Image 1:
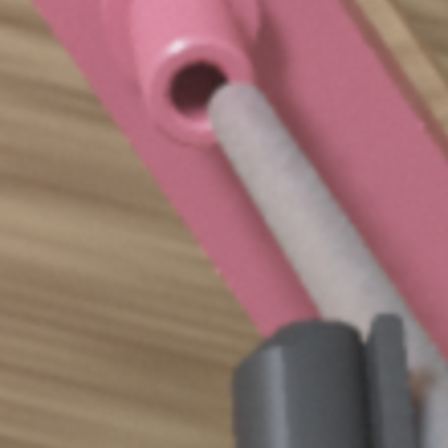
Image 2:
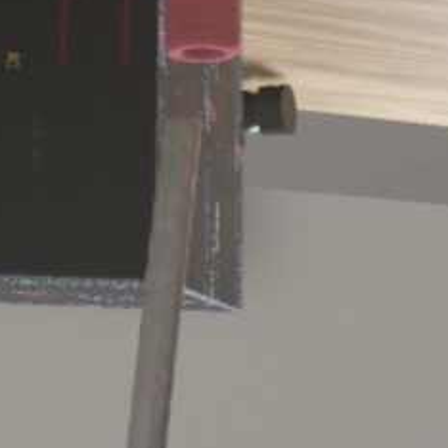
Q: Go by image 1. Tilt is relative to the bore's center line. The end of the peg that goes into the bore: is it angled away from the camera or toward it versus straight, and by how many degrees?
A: Away from the camera, 2°

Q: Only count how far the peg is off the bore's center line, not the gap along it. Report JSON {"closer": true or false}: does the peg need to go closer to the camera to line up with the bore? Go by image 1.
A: {"closer": false}

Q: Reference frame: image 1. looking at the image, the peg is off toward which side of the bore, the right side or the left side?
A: the right side

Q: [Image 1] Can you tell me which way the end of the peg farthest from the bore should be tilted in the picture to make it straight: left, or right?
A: Left
